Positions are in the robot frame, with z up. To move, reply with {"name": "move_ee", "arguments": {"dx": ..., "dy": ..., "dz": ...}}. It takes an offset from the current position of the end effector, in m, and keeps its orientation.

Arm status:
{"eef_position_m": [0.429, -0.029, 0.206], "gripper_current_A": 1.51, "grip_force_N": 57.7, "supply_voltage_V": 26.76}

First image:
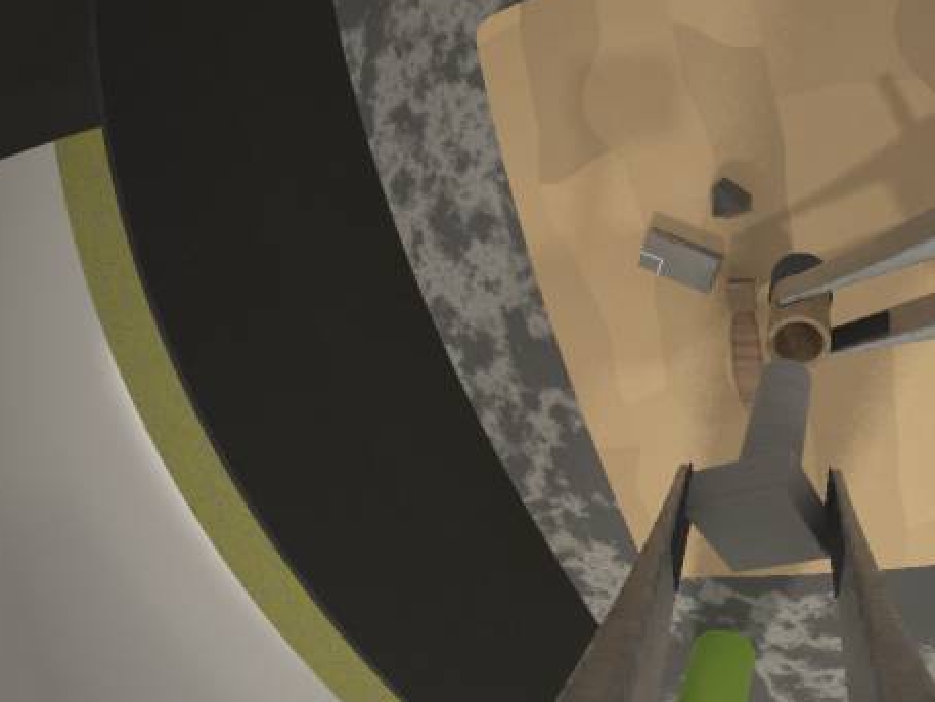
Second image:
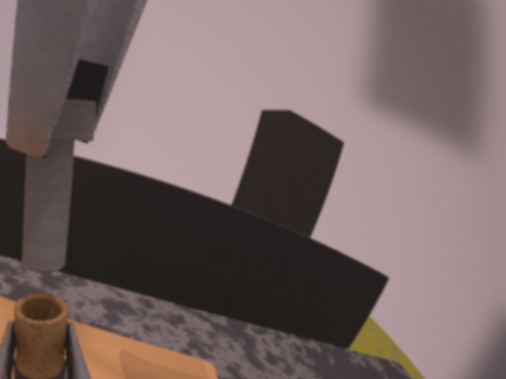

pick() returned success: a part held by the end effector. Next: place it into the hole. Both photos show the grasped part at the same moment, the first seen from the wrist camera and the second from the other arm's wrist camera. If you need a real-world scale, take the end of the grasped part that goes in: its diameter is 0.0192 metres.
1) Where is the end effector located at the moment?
[0.429, -0.029, 0.206]
